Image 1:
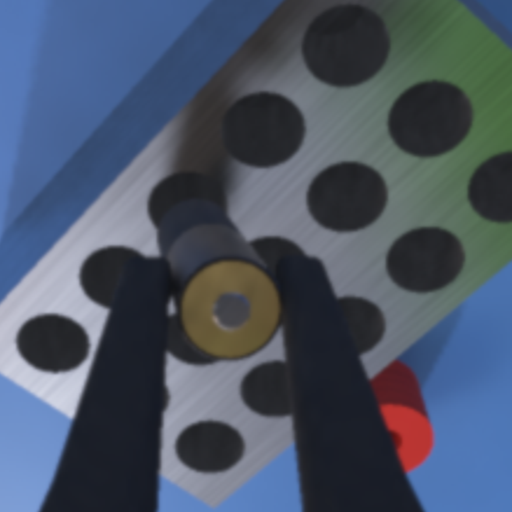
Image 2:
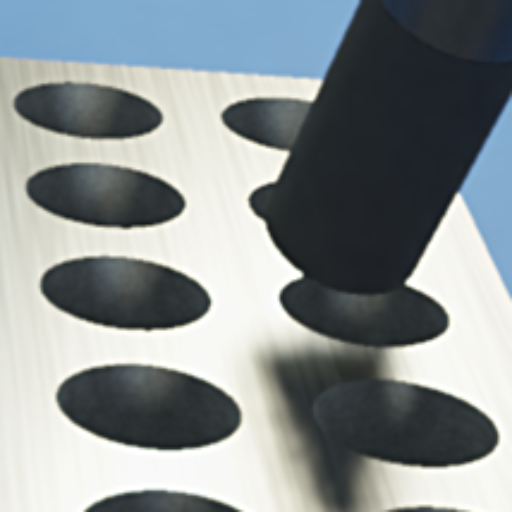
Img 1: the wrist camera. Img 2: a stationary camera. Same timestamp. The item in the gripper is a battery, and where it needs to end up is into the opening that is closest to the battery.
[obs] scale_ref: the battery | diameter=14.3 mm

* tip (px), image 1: (195, 237)
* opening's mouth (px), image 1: (187, 207)
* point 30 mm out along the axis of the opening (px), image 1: (184, 300)
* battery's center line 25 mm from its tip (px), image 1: (210, 267)
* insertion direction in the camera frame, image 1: [0.01, -0.45, 0.89]
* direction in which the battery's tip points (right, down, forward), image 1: [-0.09, -0.11, 0.99]
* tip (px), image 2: (339, 238)
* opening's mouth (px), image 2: (364, 308)
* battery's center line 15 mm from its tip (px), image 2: (406, 107)
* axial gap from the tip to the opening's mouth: 5.9 mm
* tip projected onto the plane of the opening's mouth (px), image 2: (327, 300)
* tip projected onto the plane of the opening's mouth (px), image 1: (195, 220)

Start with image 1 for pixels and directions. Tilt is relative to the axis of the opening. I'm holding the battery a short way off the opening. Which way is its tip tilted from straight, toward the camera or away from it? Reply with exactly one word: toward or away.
away

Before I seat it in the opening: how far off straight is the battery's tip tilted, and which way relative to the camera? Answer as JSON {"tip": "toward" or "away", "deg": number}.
{"tip": "away", "deg": 21}

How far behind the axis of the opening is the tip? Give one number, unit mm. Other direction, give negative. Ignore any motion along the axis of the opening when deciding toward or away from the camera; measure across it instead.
+2.8

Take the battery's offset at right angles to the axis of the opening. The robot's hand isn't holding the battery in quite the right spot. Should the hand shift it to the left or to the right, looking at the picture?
It should shift it to the left.

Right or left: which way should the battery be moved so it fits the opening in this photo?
left

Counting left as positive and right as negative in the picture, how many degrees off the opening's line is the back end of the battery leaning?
-5°

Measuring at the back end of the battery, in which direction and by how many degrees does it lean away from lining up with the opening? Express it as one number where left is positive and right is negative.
-5°

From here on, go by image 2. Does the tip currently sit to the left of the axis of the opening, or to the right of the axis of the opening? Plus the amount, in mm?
left, 3.2 mm

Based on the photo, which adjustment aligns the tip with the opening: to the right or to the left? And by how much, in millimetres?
right, 3.2 mm
